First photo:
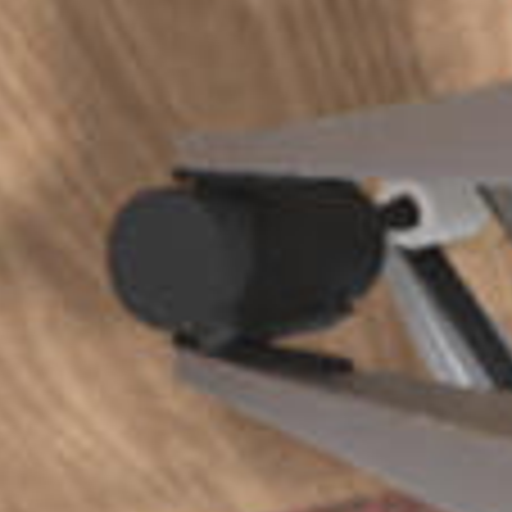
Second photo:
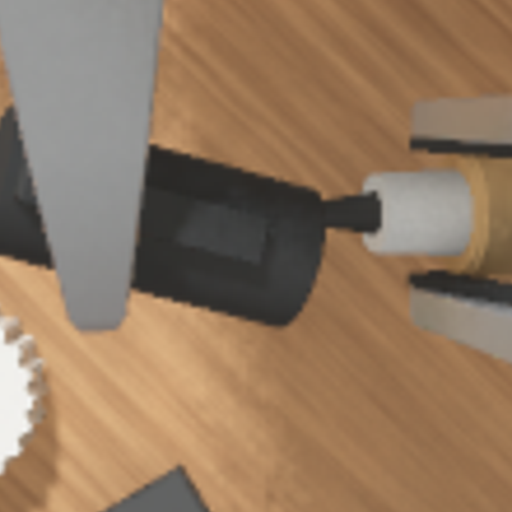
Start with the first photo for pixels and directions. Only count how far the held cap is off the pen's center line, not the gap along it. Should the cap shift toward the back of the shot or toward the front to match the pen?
Toward the front
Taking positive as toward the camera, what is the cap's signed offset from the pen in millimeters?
-4.2 mm
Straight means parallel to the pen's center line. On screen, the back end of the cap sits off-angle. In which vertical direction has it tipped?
Up
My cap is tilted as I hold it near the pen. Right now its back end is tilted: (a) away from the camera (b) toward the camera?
b
